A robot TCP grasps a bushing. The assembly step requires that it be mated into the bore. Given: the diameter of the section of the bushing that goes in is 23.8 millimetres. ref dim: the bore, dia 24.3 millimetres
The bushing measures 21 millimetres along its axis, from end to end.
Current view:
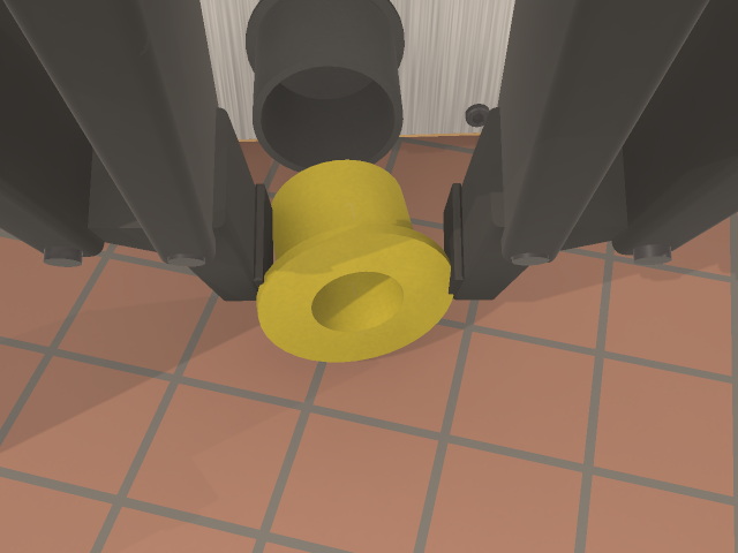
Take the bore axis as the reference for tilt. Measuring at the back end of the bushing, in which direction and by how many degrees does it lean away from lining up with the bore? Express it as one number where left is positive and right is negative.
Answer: -7°
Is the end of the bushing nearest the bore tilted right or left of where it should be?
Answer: left
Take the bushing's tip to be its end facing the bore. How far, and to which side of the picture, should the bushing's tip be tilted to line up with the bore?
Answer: 7° to the right
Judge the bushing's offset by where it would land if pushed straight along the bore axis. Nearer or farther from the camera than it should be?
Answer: farther
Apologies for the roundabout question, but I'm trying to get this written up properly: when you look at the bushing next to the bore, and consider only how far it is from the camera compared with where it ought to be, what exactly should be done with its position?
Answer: Move it closer to the camera
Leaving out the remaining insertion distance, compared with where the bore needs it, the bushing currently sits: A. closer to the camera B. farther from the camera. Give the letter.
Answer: B
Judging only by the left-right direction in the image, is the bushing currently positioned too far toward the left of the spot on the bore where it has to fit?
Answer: No
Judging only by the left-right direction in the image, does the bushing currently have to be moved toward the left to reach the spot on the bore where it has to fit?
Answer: Yes
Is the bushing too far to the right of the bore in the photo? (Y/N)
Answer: Y
